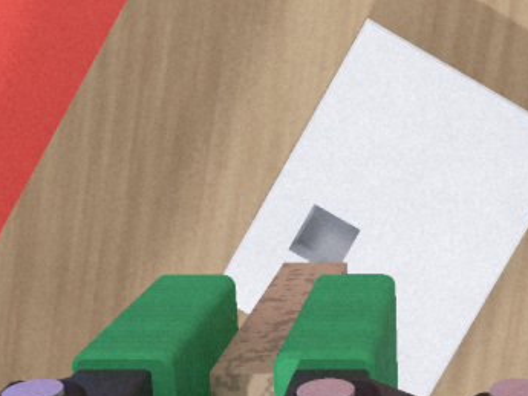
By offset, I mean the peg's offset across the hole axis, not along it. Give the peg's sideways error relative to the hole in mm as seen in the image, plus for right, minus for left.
+4 mm
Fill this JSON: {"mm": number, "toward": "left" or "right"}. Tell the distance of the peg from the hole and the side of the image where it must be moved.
{"mm": 4, "toward": "left"}
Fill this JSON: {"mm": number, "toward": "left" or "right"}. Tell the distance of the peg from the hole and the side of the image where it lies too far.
{"mm": 4, "toward": "right"}
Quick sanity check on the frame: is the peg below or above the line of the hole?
Below
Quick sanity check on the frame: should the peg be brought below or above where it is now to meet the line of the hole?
Above
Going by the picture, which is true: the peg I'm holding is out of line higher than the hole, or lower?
lower
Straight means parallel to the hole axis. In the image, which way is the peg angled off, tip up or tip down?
Tip up
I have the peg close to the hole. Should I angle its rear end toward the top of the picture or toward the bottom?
Top
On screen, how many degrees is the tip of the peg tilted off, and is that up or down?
8°, up
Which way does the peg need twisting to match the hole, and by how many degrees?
Clockwise, 30°
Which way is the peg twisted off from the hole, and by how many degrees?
Counterclockwise, 30°
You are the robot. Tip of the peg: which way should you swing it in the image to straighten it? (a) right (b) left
b
